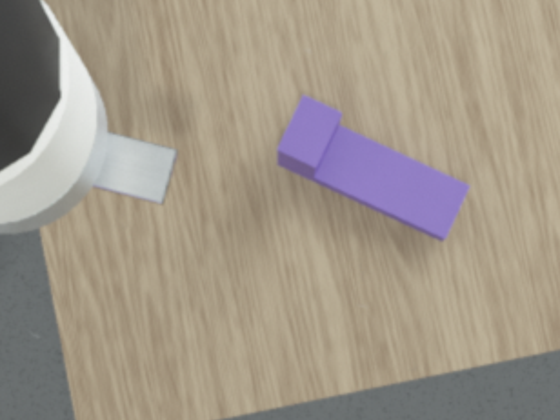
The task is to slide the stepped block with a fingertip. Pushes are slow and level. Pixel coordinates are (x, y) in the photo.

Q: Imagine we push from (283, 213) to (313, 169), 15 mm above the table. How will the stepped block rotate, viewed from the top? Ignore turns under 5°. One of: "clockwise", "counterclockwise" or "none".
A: clockwise
